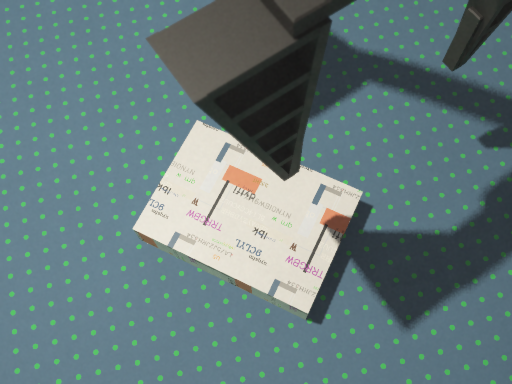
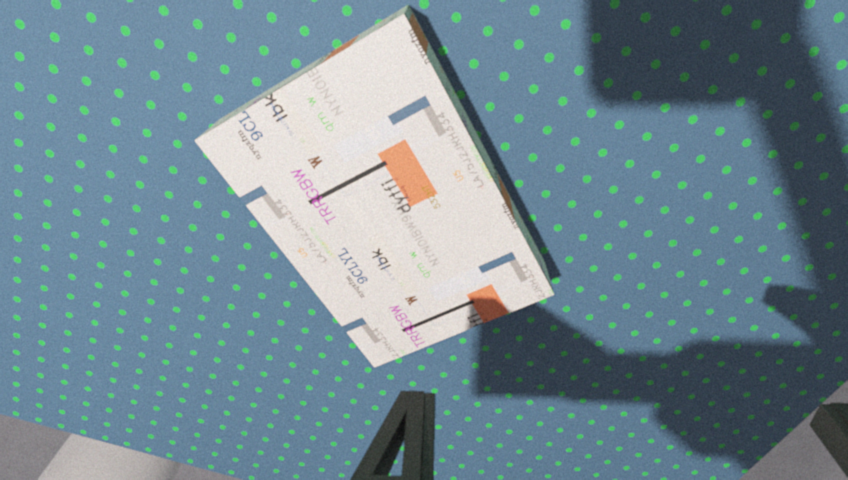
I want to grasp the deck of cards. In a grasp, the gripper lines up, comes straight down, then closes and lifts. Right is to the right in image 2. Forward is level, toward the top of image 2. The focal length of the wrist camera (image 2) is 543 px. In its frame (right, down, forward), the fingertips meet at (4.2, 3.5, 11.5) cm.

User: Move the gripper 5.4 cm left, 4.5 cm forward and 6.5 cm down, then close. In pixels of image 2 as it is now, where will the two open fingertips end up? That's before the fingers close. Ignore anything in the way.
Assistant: (246, 103) and (531, 107)

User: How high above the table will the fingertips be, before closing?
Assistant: 1.0 cm

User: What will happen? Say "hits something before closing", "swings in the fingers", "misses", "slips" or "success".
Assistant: hits something before closing

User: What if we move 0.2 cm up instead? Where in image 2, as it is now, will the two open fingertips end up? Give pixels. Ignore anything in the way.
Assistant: (435, 411) and (820, 422)

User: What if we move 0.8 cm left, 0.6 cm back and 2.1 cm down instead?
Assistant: (406, 356) and (724, 365)

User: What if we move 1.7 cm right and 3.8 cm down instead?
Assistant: (500, 298) and (795, 305)

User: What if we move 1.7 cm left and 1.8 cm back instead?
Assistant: (360, 457) and (706, 468)
